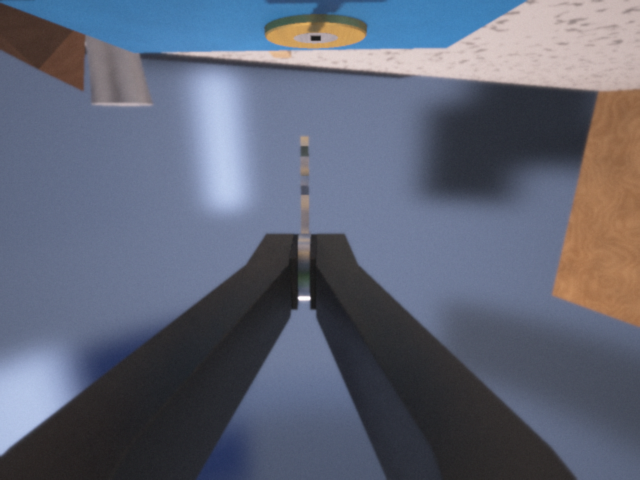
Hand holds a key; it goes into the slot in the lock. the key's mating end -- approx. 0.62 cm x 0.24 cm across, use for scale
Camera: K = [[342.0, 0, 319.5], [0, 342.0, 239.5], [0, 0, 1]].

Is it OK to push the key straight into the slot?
No. Swing the key's rear end 12° to the far side, pivoting on its tip. Shift the key 0.37 cm right and 0.09 cm to the far side. Then push it straight in.
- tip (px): (304, 136)
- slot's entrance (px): (315, 38)
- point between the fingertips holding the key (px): (305, 257)
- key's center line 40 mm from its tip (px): (305, 269)
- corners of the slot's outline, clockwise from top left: (310, 35), (321, 35), (321, 40), (310, 41)
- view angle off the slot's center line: 78°
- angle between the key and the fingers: 75°
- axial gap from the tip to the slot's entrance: 2.59 cm
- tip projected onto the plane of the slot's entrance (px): (302, 37)
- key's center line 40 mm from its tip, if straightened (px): (308, 261)
